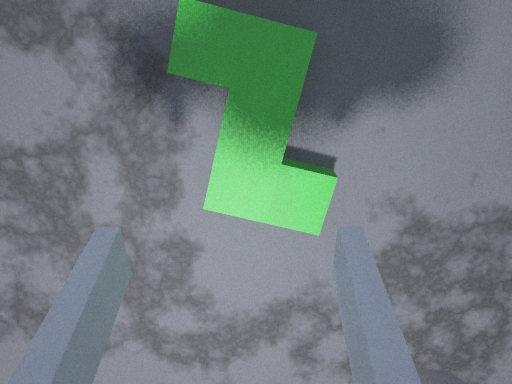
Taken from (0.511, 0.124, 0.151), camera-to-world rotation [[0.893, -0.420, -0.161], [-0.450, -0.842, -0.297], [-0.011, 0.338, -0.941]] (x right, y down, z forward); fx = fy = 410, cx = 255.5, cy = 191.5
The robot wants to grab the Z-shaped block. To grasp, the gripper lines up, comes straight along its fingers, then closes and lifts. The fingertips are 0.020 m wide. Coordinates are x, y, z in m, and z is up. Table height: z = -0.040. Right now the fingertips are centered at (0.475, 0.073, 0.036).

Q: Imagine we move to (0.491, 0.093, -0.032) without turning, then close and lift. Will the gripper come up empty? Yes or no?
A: No

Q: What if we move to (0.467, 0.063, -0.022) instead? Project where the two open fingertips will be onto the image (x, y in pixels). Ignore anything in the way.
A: (161, 216) and (305, 216)

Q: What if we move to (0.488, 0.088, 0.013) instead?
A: (152, 172) and (339, 171)

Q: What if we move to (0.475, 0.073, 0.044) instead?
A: (117, 264) and (339, 264)

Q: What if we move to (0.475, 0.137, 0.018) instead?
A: (32, 62) and (244, 60)
